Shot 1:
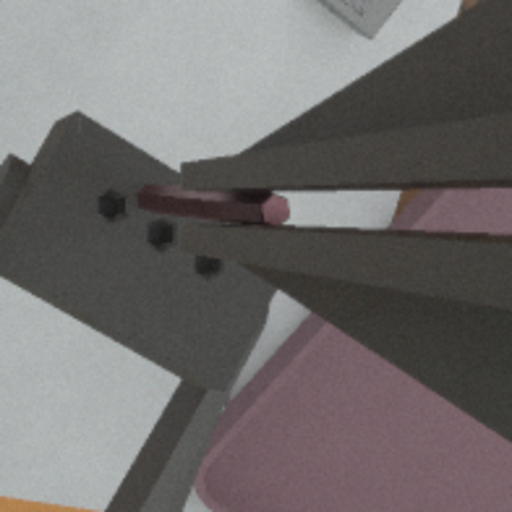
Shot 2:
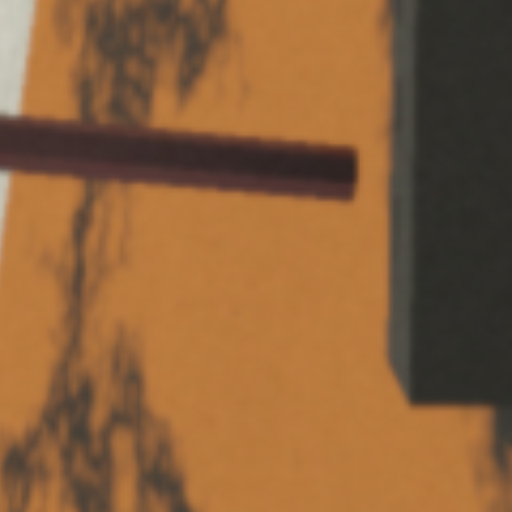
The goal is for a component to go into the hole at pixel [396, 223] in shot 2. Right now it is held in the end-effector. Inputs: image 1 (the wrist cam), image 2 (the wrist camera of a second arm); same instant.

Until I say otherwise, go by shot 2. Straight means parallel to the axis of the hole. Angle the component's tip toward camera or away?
toward

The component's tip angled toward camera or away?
away

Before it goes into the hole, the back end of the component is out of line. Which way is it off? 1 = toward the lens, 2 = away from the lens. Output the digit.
1

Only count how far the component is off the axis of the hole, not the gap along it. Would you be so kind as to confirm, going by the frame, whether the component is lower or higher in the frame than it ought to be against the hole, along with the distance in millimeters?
Higher, 4 mm

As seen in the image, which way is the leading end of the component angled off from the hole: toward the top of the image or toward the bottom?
bottom

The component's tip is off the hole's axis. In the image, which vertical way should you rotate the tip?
Up

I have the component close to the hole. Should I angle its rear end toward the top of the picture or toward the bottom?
Bottom

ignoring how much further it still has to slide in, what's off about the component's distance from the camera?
it's too far

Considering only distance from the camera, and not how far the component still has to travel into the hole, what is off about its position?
It is too far from the camera

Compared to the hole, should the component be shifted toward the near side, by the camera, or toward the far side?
Toward the near side, 3 mm.
